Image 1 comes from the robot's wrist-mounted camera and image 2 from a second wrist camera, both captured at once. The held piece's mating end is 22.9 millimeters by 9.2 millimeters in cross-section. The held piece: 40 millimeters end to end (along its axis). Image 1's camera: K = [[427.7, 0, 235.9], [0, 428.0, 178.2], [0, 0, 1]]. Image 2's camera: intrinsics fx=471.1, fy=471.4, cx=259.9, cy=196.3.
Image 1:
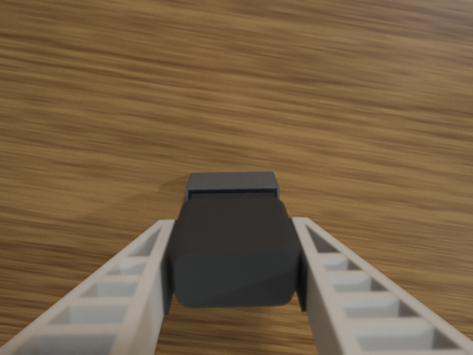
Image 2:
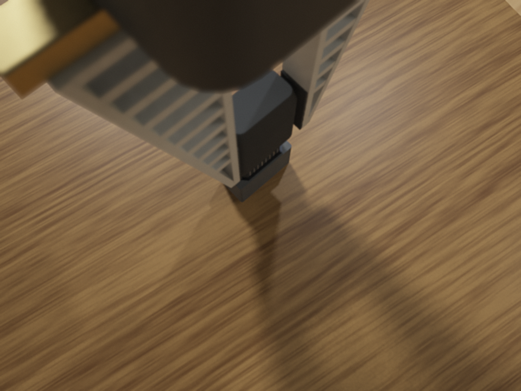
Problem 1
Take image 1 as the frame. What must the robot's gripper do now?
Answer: It's lined up and straight, so slide it straight in.
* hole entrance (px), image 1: (233, 208)
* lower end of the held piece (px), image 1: (233, 208)
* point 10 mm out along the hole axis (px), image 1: (233, 221)
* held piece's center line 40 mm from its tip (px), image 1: (234, 279)
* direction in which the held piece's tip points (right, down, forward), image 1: [-0.01, -0.28, 0.96]
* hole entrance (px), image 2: (255, 156)
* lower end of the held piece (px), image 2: (255, 155)
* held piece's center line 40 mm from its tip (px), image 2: (254, 101)
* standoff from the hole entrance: 0.2 mm
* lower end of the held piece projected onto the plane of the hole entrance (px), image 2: (255, 156)
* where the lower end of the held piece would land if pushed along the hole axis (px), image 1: (233, 208)
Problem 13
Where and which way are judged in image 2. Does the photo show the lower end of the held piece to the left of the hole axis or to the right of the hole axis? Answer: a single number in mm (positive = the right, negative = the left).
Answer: 0.0
